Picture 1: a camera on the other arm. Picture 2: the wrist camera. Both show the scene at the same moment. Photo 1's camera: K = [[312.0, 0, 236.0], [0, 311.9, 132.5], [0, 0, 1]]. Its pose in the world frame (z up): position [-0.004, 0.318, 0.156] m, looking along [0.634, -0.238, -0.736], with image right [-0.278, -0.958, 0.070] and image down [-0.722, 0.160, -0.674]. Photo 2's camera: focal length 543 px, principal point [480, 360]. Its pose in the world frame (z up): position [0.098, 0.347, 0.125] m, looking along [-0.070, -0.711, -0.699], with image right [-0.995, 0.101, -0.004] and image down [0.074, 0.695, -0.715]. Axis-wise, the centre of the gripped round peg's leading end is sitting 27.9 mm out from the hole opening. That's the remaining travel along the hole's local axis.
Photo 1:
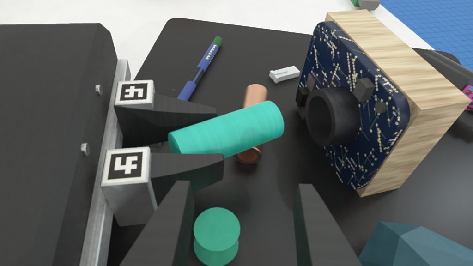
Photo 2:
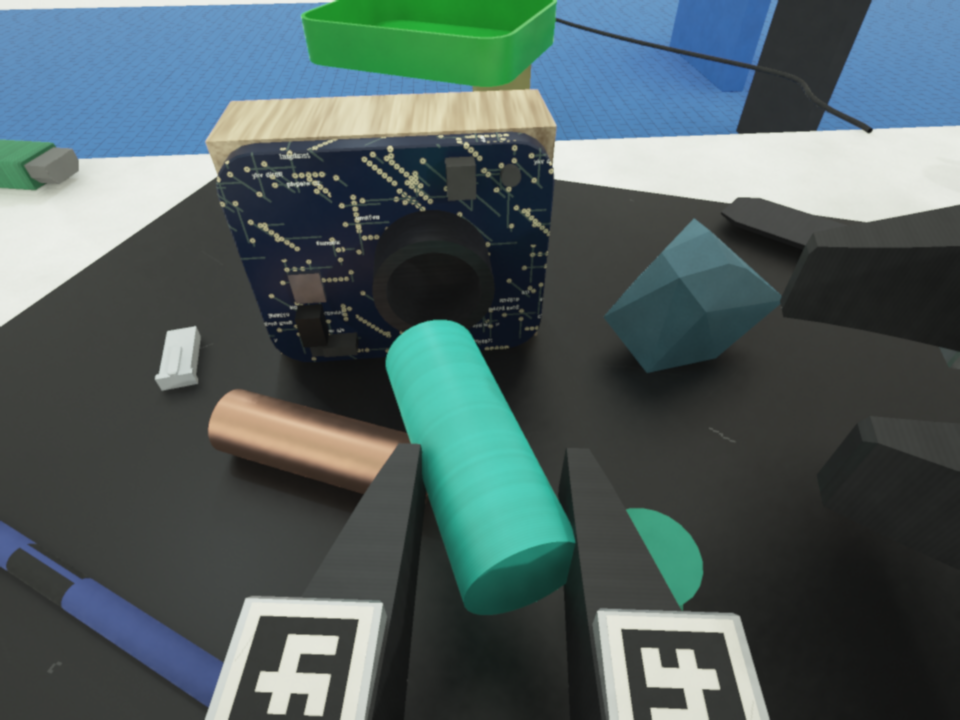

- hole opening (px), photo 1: [319, 118]
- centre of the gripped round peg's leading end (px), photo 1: [272, 119]
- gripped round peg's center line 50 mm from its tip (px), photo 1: [184, 150]
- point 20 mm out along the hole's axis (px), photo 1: [285, 123]
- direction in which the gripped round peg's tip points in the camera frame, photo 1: [0.86, -0.31, 0.40]
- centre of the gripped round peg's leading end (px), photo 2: [431, 357]
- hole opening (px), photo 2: [434, 293]
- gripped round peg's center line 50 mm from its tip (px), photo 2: [516, 557]
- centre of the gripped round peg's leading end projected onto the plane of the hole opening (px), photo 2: [427, 282]
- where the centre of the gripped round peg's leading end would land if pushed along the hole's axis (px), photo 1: [319, 111]
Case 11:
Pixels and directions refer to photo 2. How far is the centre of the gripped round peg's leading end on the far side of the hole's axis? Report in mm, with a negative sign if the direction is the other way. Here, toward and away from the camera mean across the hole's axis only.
-4
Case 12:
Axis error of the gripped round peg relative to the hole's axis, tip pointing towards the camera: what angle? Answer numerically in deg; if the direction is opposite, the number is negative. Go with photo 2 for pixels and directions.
-1
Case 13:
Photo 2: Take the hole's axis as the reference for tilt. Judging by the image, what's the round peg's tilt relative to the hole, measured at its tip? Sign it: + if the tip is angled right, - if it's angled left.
-14°
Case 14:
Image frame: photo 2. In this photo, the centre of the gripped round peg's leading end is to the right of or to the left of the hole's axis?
left
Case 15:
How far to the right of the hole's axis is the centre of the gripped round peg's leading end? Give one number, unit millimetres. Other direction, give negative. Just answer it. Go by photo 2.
-2
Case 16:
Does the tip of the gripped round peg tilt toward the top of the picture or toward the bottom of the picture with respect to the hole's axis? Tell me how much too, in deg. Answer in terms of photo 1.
up, 9 deg
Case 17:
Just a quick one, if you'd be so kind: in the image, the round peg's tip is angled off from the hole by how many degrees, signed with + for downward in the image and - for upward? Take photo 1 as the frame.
-9°
